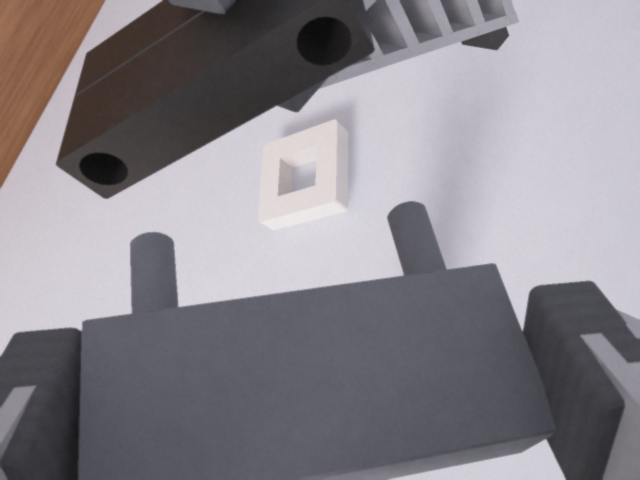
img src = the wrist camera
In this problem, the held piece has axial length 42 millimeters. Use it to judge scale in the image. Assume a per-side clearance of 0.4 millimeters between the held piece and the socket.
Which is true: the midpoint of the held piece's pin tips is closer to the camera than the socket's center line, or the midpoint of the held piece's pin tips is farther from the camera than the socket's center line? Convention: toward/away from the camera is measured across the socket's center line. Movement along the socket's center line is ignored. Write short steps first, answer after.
Leading end at (283, 225), socket at (204, 111)
Gap along the axis ≈ 9.9 mm
Pushed straight in, it lands at (280, 183)
Its miss has a component of 71.2 px farther from the camera
Scale that way ≈ 4.29 px/mm
Offset = 71.2 / 4.29 = 16.6 mm
Answer: farther
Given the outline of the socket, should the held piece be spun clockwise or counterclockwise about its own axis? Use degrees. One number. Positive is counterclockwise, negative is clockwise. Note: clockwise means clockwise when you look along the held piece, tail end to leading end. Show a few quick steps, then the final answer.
Across its leading end, its midline runs from (130, 243) to (423, 208)
Matched to the socket, that would run from (171, 280) to (417, 160)
So it's rolled about 34° clockwise
Answer: 34
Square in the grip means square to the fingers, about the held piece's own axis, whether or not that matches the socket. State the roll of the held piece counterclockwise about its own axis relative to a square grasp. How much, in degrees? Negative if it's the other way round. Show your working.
Across its leading end, its midline runs from (130, 243) to (423, 208)
Square in the fingers, that would run from (134, 251) to (426, 200)
So it's rolled about 5° clockwise
Answer: -5
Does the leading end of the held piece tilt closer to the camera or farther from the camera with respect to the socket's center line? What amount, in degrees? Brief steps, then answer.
If it were straight, the held piece would be seen about 51° from end-on
It's seen about 58° from end-on
Its tail end leans 58 - 51 = 7° farther from the camera, so its leading end points closer to the camera
Answer: closer, 7°
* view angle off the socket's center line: 40°
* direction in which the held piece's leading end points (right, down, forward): [-0.19, -0.84, 0.50]
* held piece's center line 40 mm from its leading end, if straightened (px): (296, 461)
